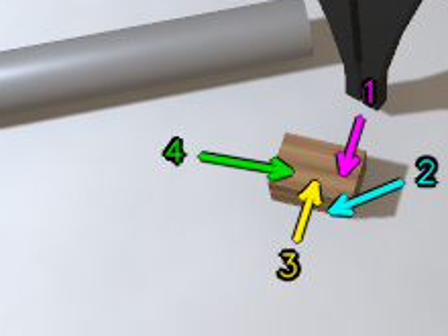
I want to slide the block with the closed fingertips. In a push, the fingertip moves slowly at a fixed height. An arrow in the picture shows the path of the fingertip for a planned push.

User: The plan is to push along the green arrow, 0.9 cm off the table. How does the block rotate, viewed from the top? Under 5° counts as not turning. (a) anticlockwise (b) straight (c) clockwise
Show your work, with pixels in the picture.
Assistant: The push goes from (202, 156) to (289, 171).
In the picture, it goes mostly right.
The center of mass is at (318, 175).
The push's line passes through the center of mass.
Pushing right, through the center of mass, slides it with almost no turn.
Answer: b
